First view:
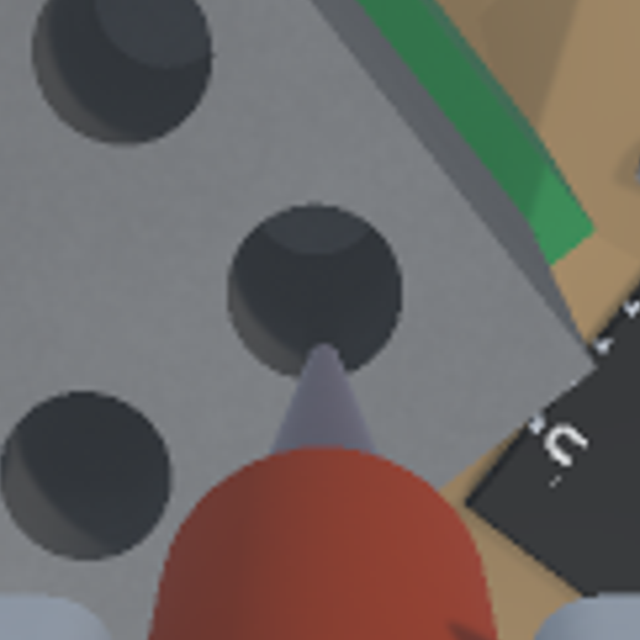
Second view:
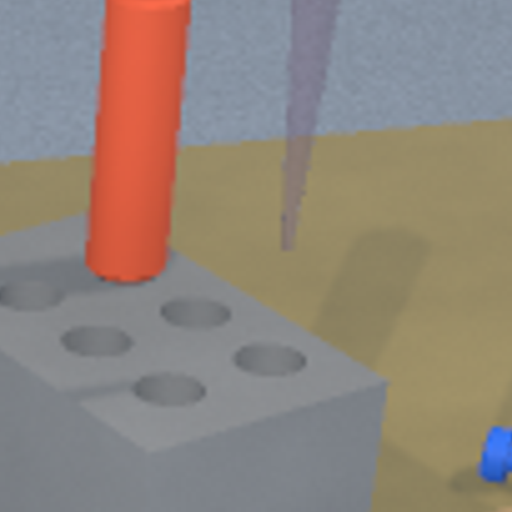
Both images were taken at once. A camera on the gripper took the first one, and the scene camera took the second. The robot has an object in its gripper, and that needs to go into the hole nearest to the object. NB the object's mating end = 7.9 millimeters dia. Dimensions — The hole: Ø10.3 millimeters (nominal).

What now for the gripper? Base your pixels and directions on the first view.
It's lined up and straight, so slide it straight in.
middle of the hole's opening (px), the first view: (314, 293)
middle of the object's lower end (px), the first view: (323, 359)
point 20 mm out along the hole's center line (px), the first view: (313, 356)
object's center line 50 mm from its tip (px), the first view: (323, 611)
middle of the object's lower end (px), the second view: (286, 247)
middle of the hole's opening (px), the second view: (269, 359)
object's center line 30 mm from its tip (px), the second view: (311, 42)
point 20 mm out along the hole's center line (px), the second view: (284, 231)
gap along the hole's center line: 17.8 mm
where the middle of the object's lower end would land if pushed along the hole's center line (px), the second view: (273, 361)
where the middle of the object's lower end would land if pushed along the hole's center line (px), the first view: (323, 303)
